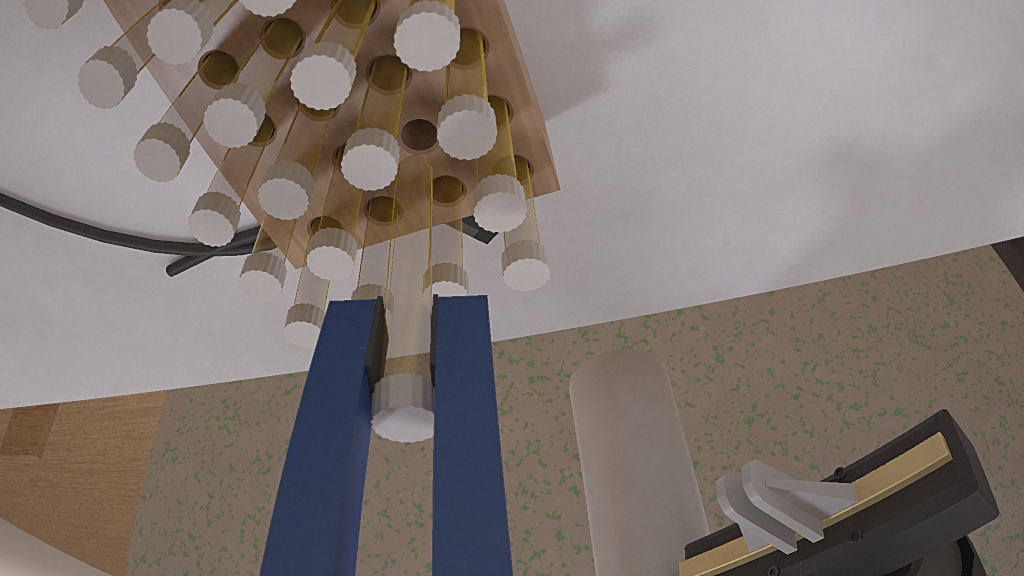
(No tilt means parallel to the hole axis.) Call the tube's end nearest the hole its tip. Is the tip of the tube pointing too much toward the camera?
No
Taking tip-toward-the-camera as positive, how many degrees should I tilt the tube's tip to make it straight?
3.3 degrees
